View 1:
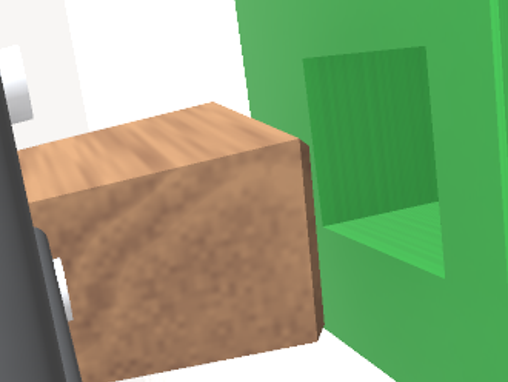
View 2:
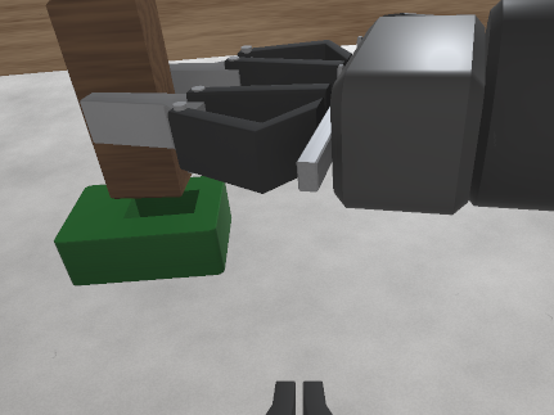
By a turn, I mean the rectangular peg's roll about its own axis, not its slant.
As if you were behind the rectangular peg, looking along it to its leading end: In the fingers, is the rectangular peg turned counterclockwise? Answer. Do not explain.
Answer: yes

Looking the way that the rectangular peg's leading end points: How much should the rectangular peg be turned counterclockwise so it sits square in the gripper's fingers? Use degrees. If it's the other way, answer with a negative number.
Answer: -11

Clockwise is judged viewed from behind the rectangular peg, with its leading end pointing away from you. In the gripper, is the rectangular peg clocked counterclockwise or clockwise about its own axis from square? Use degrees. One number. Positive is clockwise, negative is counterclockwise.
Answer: -11

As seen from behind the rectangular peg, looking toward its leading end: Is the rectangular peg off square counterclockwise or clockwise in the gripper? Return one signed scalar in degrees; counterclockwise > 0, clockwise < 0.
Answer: 11
